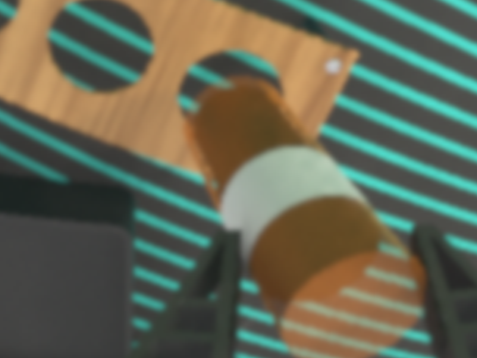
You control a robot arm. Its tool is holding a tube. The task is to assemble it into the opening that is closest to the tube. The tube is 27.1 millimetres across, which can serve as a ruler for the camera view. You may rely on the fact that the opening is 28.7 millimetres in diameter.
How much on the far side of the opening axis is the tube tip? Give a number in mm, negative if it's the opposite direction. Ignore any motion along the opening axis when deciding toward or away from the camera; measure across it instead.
1.3

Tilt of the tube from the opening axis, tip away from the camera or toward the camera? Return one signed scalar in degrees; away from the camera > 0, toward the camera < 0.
-2

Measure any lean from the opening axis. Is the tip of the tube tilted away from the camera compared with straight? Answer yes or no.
no

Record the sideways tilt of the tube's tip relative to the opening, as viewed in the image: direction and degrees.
Left, 10°

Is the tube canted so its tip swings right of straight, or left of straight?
Left

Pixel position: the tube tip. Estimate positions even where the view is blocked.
(234, 121)

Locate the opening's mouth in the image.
(230, 97)

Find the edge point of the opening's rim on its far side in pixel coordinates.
(239, 141)

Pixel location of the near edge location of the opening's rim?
(222, 50)

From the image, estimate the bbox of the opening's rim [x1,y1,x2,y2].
[177, 49, 283, 142]

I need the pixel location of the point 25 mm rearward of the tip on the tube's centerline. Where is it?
(263, 169)

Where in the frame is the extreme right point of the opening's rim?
(282, 87)

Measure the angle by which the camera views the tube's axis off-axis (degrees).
31°

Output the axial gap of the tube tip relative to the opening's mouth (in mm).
12.5 mm

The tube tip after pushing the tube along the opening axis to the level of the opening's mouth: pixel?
(230, 101)

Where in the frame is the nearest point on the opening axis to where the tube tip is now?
(234, 117)

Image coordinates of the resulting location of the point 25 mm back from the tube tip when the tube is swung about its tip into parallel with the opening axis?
(244, 170)

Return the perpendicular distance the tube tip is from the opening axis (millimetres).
1.3 mm
